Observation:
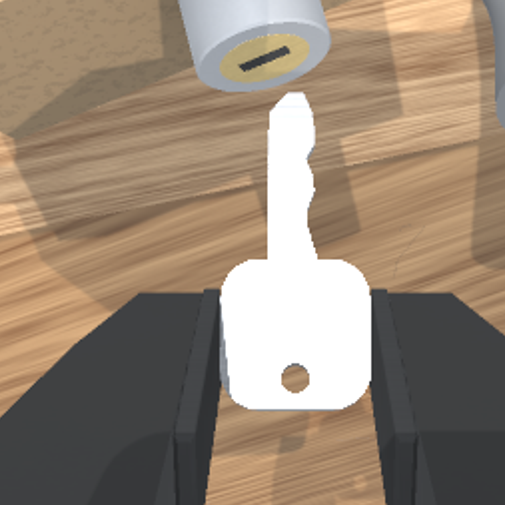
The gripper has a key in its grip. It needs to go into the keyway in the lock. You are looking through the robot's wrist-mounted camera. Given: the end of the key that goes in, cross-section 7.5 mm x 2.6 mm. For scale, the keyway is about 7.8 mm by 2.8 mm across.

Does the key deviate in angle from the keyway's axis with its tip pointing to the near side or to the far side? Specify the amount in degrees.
Near side, 4°
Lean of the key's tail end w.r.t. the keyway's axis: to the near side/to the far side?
Far side
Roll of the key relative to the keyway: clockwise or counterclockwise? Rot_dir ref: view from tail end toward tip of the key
Clockwise
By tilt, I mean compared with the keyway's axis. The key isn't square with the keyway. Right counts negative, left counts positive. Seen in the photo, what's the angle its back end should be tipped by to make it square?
-15°
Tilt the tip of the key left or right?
Left
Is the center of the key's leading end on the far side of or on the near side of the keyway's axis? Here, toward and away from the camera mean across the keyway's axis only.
Far side
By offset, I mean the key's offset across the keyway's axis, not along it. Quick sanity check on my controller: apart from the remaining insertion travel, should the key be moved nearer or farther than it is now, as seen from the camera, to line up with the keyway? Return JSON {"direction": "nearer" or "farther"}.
{"direction": "nearer"}
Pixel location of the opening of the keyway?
(264, 59)
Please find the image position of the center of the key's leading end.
(295, 96)
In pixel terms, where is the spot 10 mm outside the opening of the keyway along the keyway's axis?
(281, 119)
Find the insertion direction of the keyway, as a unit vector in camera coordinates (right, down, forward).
[-0.25, -0.91, 0.33]
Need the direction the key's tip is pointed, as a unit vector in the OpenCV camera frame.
[0.00, -0.97, 0.26]
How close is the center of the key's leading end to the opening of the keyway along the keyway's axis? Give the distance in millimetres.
7 mm
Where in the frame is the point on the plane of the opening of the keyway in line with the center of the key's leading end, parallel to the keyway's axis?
(284, 56)
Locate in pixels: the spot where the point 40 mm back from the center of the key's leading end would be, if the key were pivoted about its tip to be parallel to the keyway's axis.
(369, 361)
